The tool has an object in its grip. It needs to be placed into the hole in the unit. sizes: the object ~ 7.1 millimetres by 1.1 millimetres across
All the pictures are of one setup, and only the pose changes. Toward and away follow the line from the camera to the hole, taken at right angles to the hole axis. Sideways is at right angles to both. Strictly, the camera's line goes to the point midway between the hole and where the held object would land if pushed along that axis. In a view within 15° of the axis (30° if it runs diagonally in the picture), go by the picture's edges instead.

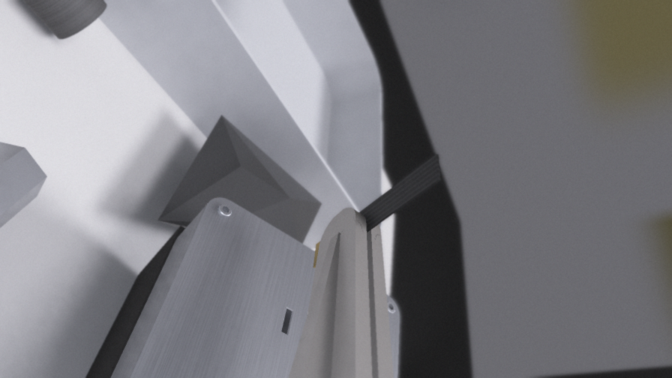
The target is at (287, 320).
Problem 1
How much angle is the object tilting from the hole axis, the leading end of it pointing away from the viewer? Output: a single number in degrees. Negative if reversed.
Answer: 5

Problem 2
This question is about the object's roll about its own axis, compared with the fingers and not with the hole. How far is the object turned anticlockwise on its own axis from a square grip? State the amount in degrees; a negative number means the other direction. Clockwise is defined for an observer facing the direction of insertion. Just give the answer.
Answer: 6

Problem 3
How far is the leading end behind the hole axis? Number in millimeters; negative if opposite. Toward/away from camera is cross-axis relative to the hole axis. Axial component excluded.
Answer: -2

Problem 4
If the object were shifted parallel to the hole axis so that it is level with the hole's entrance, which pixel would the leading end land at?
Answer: (265, 296)

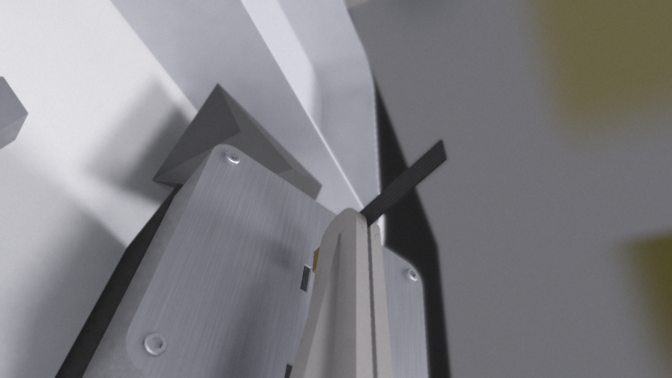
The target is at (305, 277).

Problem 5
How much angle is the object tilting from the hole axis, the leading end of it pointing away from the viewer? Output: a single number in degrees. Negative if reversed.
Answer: -2

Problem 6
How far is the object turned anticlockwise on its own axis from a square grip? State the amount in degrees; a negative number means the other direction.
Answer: 0

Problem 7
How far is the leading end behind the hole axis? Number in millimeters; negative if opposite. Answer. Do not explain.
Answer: 3

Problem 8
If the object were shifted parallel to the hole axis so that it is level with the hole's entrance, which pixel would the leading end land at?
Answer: (307, 268)

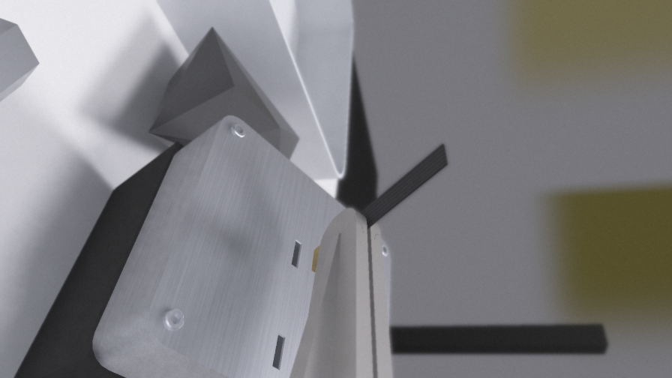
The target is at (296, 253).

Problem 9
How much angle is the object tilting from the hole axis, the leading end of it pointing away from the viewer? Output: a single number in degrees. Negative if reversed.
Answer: 2

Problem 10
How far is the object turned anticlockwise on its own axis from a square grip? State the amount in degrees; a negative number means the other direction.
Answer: 0

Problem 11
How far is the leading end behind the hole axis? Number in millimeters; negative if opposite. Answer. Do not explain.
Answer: -7

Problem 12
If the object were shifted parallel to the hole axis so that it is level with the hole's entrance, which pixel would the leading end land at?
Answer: (287, 272)

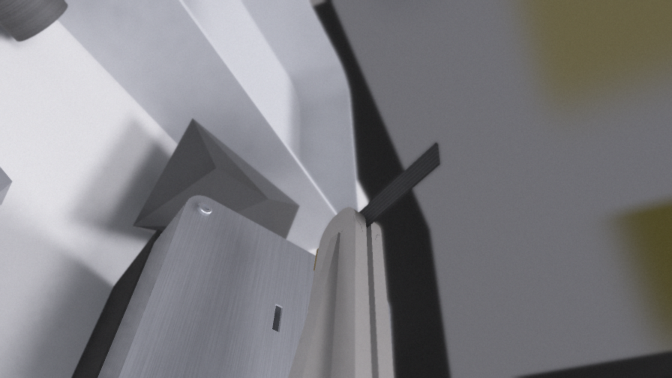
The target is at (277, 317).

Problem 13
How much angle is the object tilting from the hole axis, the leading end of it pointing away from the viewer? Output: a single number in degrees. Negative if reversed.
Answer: 3

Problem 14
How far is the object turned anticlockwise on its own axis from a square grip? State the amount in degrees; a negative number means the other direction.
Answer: 0

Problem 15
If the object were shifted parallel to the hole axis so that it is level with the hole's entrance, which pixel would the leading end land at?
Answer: (269, 302)

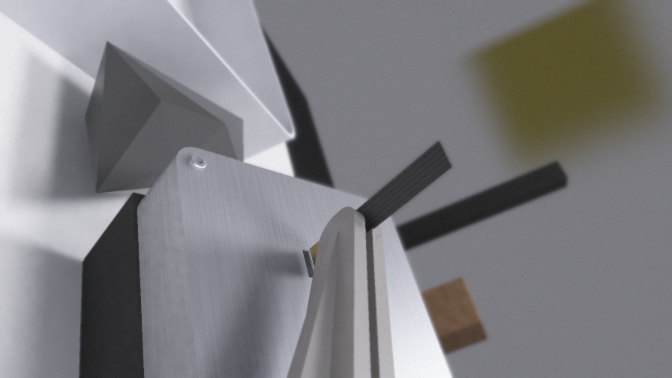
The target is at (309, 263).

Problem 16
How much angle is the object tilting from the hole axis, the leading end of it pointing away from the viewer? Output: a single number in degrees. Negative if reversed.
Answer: 0

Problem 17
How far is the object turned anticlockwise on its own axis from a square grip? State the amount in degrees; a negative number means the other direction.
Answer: 23

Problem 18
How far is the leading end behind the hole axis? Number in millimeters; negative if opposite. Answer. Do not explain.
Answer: 0

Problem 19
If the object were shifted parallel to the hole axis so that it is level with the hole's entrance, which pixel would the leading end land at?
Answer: (309, 264)

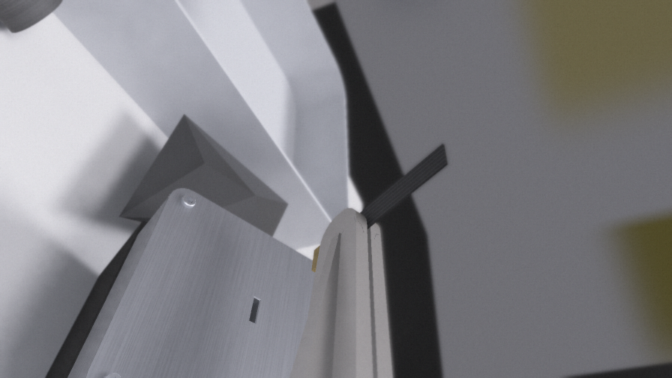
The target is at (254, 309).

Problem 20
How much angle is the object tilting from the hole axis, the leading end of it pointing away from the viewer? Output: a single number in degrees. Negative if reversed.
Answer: 0

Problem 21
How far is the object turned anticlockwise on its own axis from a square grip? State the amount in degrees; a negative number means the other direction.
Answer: 0

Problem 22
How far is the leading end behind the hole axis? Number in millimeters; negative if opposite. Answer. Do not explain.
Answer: 0

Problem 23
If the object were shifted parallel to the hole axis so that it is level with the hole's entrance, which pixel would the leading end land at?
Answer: (254, 309)

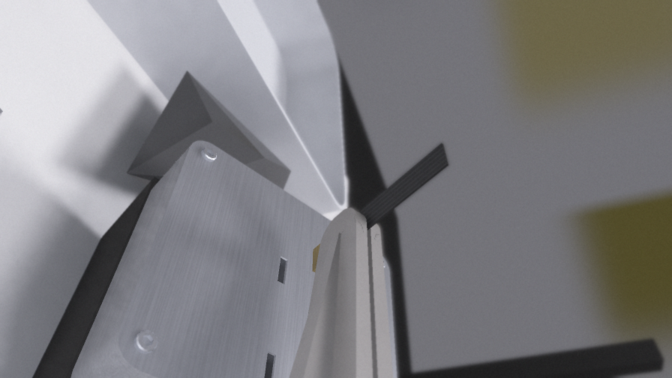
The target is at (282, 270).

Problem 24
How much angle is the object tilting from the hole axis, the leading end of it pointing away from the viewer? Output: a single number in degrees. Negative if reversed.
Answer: 2

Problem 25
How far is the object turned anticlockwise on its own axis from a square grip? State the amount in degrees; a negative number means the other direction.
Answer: 5

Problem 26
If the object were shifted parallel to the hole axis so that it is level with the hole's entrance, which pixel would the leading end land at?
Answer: (288, 279)

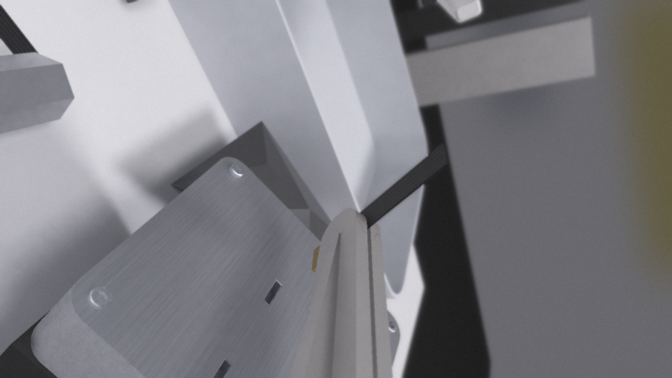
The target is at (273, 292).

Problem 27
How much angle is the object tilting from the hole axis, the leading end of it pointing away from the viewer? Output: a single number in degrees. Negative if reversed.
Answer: 1

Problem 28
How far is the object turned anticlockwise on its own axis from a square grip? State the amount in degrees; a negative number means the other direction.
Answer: 0

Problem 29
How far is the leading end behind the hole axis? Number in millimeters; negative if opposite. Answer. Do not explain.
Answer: 5

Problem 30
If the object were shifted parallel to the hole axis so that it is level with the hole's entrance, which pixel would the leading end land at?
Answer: (283, 283)
